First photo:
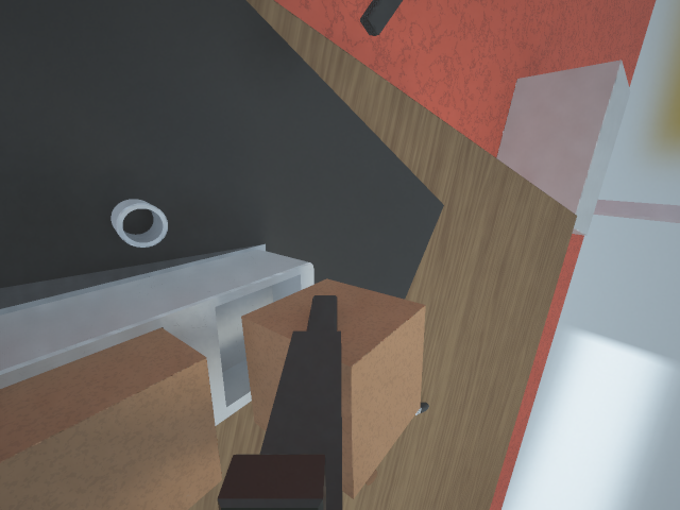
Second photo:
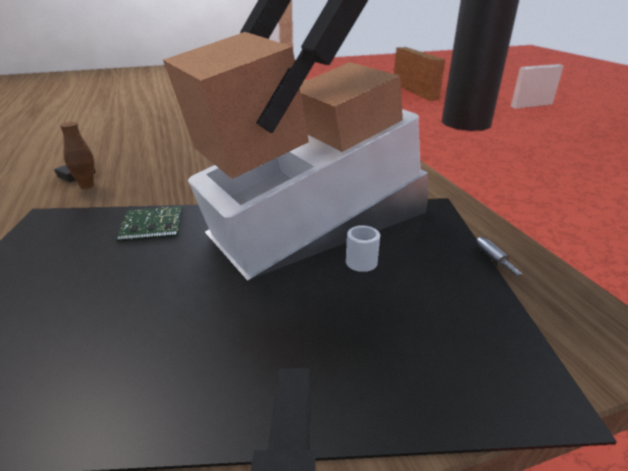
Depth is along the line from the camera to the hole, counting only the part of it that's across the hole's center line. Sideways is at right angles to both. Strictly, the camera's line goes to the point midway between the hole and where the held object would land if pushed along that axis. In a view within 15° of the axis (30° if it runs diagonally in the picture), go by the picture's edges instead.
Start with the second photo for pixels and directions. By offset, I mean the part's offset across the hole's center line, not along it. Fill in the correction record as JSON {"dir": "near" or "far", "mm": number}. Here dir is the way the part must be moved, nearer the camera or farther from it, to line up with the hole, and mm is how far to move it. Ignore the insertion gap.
{"dir": "far", "mm": 2}
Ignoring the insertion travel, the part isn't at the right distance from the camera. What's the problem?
It's too close to the camera.
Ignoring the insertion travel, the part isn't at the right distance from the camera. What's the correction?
Move it farther from the camera.
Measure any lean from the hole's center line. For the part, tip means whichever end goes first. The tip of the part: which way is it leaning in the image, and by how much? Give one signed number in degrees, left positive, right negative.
2°
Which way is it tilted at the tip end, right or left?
left
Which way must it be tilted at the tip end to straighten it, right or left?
right
